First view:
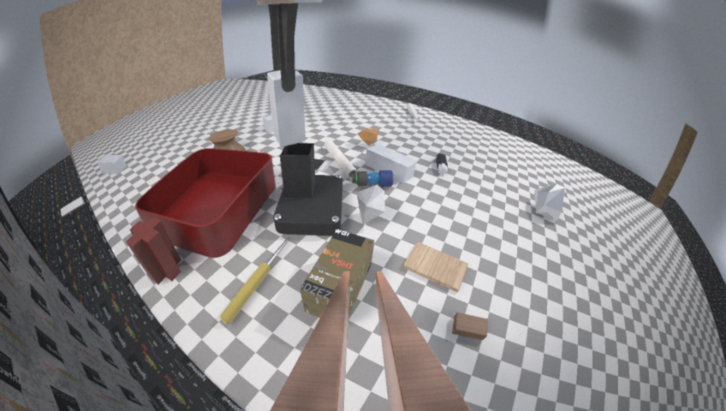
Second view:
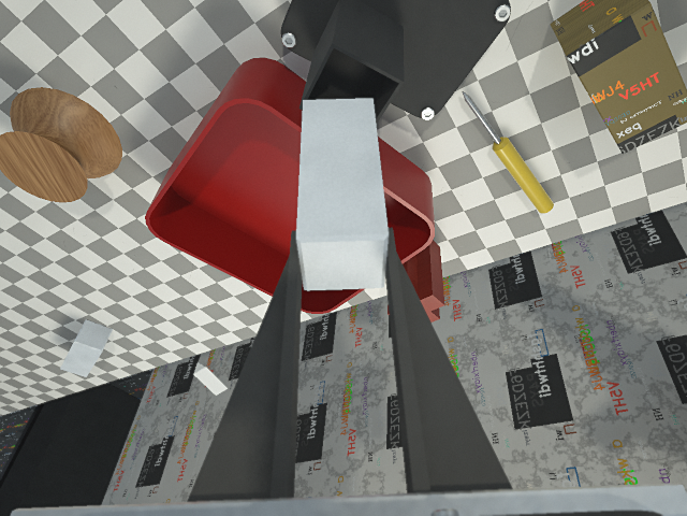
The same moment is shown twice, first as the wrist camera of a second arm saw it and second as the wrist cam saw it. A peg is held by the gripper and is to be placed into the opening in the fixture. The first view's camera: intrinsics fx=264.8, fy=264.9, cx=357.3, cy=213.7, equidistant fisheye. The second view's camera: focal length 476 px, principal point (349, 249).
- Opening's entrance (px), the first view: (297, 148)
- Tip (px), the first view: (289, 138)
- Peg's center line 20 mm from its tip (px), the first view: (287, 120)
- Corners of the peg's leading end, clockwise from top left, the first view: (275, 136), (297, 131), (304, 141), (281, 147)
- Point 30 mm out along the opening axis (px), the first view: (296, 120)
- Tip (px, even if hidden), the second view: (338, 126)
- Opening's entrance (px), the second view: (349, 95)
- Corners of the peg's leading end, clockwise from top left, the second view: (306, 100), (369, 99), (368, 149), (311, 151)
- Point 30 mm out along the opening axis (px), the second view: (343, 141)
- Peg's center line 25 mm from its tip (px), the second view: (340, 170)
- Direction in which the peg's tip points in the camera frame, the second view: [-0.03, -0.77, 0.64]
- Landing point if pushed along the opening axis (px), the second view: (341, 110)
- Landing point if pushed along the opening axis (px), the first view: (290, 148)
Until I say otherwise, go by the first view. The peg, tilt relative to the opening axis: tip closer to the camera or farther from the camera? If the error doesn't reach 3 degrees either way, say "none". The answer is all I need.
Farther
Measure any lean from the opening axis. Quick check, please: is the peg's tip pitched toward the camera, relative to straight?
No
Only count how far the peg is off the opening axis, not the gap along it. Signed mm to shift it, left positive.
-7 mm
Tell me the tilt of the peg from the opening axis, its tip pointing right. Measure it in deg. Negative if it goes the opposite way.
1
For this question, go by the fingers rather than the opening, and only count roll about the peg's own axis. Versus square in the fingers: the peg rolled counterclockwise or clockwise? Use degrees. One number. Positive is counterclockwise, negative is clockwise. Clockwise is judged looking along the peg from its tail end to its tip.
0
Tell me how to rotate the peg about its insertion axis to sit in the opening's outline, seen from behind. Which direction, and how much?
Clockwise, 28 degrees
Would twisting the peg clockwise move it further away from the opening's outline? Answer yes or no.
No
